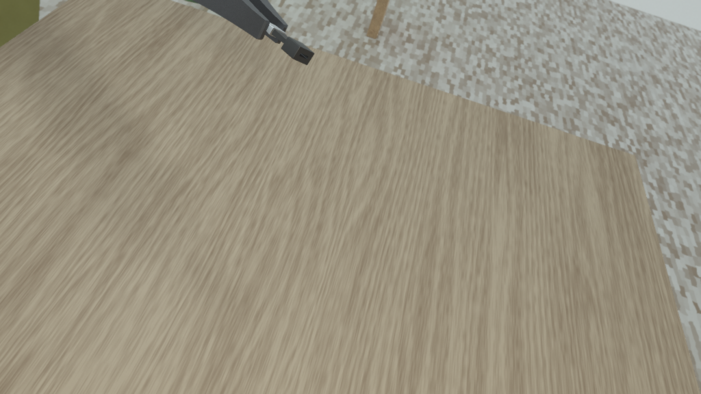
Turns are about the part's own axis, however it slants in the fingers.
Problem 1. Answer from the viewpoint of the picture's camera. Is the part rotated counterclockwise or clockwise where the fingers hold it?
clockwise
